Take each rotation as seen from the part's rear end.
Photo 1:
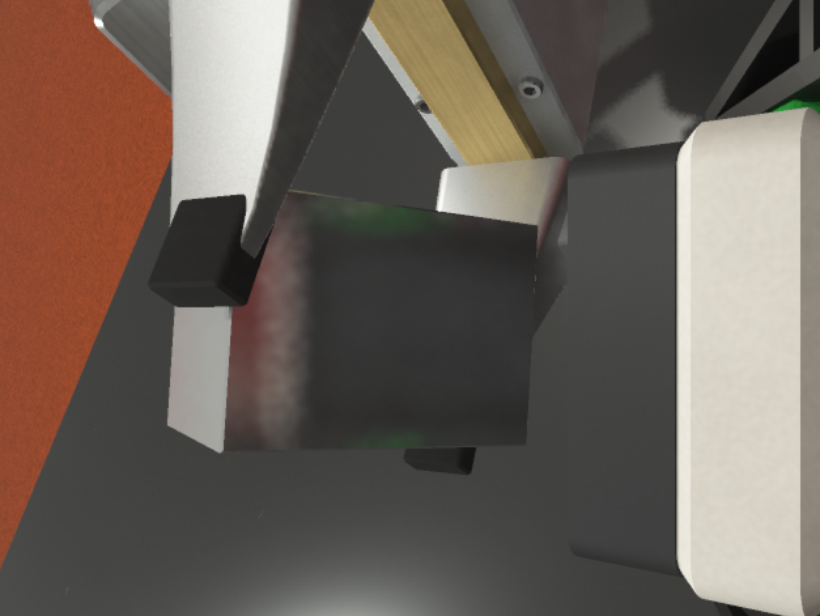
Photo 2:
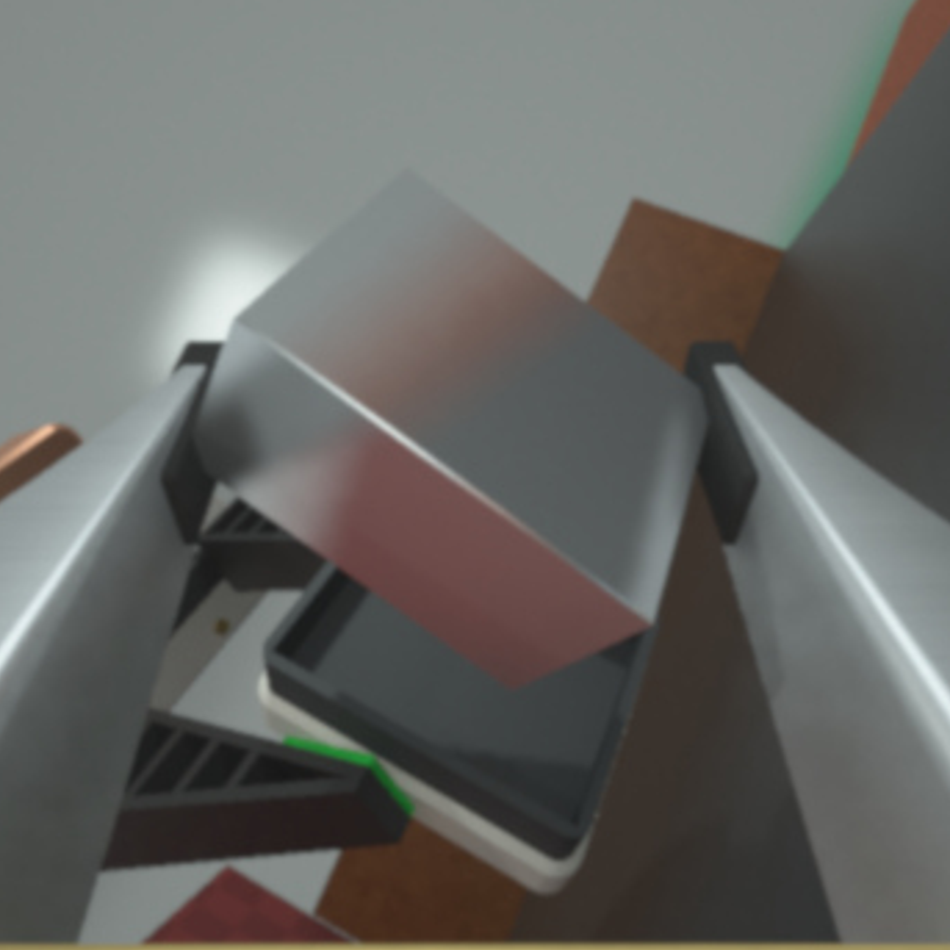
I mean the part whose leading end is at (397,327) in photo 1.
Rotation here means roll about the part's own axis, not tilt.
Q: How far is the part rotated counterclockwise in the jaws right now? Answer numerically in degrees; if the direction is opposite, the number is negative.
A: -27
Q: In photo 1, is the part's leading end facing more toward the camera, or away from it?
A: Toward
